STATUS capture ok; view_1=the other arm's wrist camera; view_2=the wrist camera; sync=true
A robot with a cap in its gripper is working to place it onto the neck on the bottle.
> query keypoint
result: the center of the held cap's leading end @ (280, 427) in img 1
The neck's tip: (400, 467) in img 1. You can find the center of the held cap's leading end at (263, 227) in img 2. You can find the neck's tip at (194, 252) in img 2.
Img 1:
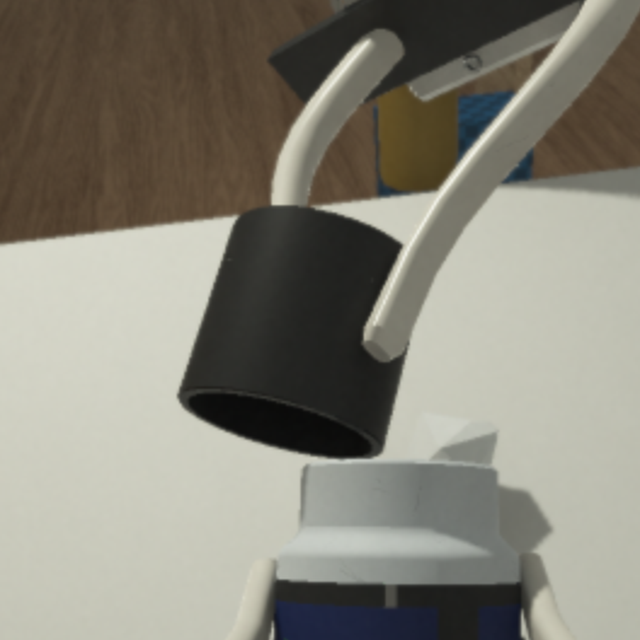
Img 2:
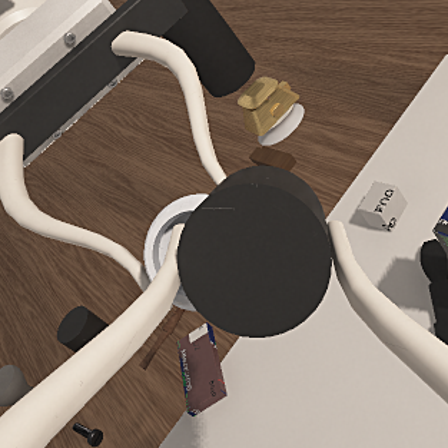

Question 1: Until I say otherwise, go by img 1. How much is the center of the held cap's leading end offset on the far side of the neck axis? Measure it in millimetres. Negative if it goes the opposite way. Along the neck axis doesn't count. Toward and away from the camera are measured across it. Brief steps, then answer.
Leading end at (280, 427), neck at (400, 467)
Gap along the axis ≈ 6.8 mm
Pushed straight on, it lands at (278, 470)
Its miss has a component of 5.4 px to the far side
Scale that way ≈ 0.53 px/mm
Offset = 5.4 / 0.53 = 10.2 mm
=> 10.2
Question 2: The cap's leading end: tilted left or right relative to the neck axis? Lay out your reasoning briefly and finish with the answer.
Leading end at (280, 427)
30 mm back along its center line: (327, 260)
If it were straight, that would be at (288, 247)
The difference has a component of 39.0 px right
At about 6.0 px/mm, that's 39.0 / 6.0 = 6.5 mm
Its back end leans asin(6.5 / 30) = 13° that way, so its leading end points left
=> left
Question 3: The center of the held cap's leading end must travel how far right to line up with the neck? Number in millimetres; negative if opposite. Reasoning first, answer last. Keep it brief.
Leading end at (280, 427), neck at (400, 467)
Gap along the axis ≈ 6.8 mm
Pushed straight on, it lands at (278, 470)
Its miss has a component of 121.2 px left
Scale that way ≈ 6.57 px/mm
Offset = 121.2 / 6.57 = 18.4 mm
=> 18.4
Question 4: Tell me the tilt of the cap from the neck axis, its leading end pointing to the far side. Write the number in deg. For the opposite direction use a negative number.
-7
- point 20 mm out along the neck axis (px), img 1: (402, 336)
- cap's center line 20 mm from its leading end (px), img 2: (257, 247)
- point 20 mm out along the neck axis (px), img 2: (182, 255)
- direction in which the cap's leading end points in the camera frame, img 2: [0.11, -0.03, 0.99]
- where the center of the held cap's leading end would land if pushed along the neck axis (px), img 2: (264, 227)
